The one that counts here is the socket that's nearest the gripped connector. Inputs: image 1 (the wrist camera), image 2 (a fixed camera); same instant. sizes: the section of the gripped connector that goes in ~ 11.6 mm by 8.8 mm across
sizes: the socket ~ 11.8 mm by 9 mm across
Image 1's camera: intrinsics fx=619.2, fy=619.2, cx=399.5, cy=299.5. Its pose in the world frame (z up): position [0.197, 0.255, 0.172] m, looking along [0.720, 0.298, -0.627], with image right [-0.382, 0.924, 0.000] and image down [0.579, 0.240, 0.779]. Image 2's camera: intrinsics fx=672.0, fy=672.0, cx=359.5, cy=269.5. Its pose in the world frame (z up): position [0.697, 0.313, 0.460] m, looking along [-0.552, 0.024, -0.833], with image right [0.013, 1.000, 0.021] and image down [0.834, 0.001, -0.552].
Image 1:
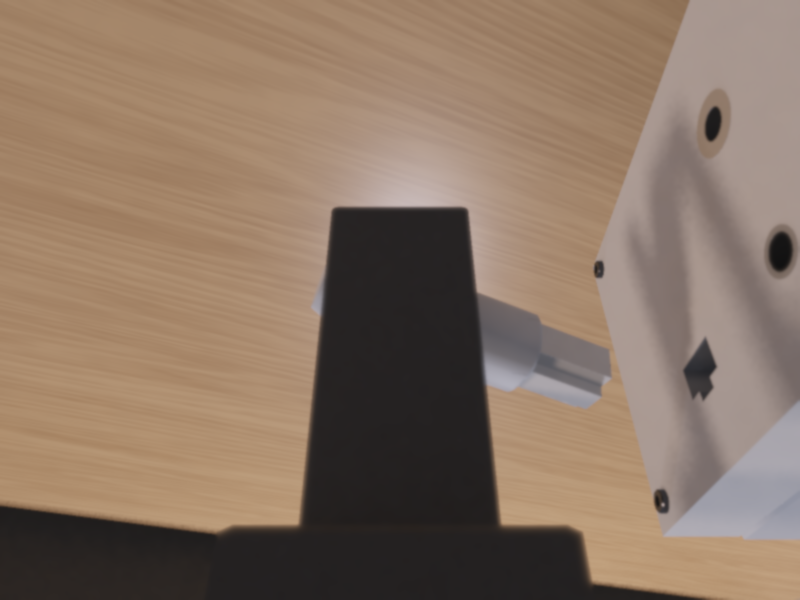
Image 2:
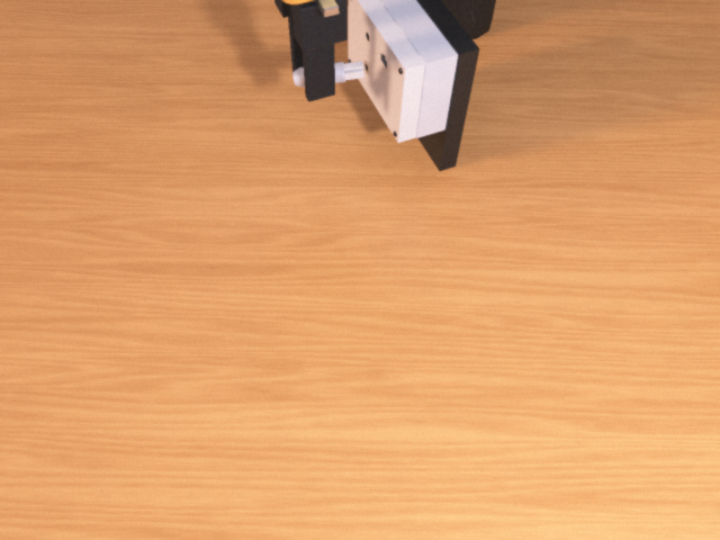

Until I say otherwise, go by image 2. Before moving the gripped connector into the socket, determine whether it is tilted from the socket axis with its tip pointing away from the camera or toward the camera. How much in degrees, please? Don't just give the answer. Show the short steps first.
If it were straight, the gripped connector would be seen about 71° from end-on
It's seen about 93° from end-on
Its tail end leans 93 - 71 = 22° away from the camera, so its tip points toward the camera
=> toward, 22°
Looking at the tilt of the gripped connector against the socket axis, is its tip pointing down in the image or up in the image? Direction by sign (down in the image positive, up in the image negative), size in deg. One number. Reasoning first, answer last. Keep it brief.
Tip at (363, 69)
50 mm back along its center line: (300, 77)
If it were straight, that would be at (303, 85)
The difference has a component of 8.2 px up in the image
At about 1.35 px/mm, that's 8.2 / 1.35 = 6.1 mm
Its tail end leans asin(6.1 / 50) = 7° that way, so its tip points down in the image
=> +7
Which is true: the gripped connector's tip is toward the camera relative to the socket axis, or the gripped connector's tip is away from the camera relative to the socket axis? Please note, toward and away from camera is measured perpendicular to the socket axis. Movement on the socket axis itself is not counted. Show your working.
Image 2: tip at (363, 69), socket at (383, 60)
Image 1: tip at (593, 379), socket at (699, 368)
Let g be the gap along the axis, d the offset away from image 2's camera, and s the offset downward in image 2
s ≈ 2.2 mm
In image 2 it looks 16.9 mm out along the axis: 0.94 g + 0.35 d = 16.9
In image 1 it looks 1.9 mm across the axis (down is positive): -0.97 d - 0.26 s = 1.9
Solving: g = 18.9 mm, d = -2.5 mm
=> toward
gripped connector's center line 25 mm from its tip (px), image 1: (475, 335)
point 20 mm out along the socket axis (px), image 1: (592, 368)
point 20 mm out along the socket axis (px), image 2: (360, 67)
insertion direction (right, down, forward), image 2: [0.92, -0.32, 0.23]
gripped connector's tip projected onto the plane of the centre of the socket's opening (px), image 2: (385, 63)
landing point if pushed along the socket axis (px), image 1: (692, 379)
